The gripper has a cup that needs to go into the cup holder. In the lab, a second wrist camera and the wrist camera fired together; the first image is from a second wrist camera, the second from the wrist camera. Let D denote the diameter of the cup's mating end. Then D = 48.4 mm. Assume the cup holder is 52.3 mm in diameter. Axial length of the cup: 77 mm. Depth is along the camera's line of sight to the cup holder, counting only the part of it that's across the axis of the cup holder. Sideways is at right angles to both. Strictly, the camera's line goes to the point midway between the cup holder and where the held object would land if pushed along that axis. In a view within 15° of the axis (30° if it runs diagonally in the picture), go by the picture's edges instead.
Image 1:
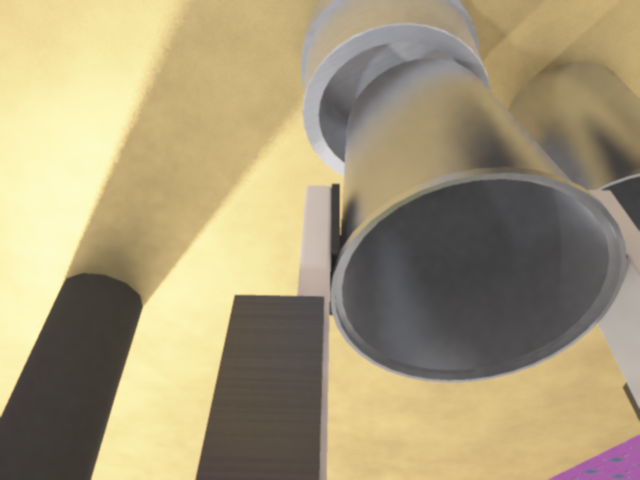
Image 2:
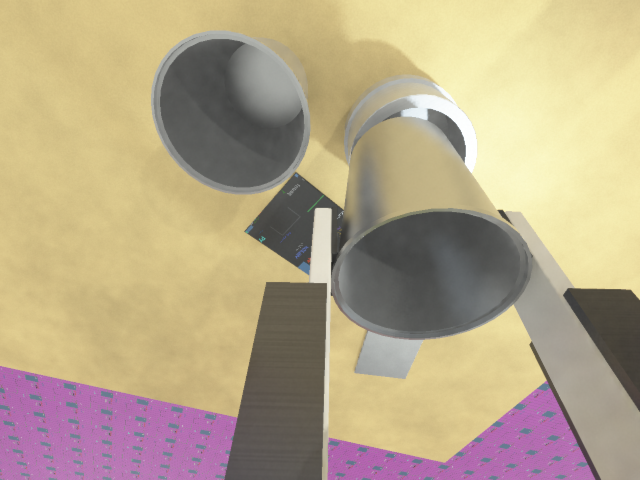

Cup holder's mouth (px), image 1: (395, 116)
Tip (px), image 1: (419, 131)
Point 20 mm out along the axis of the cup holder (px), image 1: (400, 152)
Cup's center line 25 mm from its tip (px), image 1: (432, 170)
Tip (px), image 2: (399, 166)
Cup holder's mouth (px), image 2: (412, 162)
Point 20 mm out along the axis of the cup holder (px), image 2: (420, 178)
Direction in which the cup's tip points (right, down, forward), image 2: [0.05, -0.67, 0.74]
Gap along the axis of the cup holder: 7.5 mm
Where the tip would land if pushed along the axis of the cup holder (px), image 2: (397, 160)
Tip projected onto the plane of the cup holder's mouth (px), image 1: (417, 118)

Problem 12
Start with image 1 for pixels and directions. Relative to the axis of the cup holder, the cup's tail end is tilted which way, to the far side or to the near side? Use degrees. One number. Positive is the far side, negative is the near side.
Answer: -7

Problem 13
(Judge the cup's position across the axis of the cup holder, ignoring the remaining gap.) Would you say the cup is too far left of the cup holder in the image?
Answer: No

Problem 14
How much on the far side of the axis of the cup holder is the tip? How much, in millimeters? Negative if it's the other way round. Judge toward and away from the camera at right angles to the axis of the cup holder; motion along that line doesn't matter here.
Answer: 2.7

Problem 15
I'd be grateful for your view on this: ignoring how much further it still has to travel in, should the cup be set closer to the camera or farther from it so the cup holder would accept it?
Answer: closer

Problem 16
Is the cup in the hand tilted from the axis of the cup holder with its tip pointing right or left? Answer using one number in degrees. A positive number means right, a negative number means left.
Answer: -3

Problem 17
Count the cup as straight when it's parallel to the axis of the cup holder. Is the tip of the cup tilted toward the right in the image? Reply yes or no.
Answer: no

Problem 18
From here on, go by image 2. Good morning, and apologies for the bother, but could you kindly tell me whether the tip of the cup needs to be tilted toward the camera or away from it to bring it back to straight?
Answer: Away

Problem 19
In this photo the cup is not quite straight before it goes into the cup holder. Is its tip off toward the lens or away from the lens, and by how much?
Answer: Toward the lens, 6°

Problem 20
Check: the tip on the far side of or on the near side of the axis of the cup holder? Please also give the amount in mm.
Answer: Near side, 4.4 mm

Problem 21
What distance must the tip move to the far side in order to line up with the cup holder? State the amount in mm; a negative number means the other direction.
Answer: 4.4
